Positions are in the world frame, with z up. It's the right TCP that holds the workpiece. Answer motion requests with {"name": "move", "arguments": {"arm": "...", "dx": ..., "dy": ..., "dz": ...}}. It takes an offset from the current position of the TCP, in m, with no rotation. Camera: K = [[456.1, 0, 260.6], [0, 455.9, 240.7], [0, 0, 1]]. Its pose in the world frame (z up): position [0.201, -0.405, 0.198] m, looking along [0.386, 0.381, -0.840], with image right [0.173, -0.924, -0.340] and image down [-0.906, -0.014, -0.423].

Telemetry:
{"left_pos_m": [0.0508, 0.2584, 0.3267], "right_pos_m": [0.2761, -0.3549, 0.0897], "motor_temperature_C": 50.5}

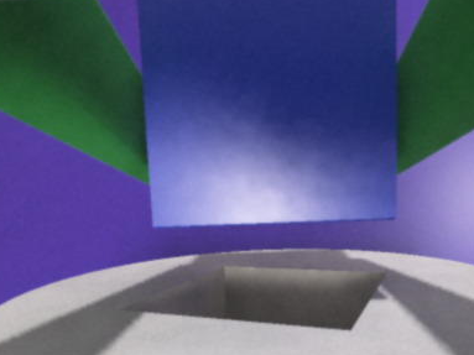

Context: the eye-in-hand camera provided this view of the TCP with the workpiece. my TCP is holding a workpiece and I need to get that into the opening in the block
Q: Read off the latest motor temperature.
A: 50.5 C
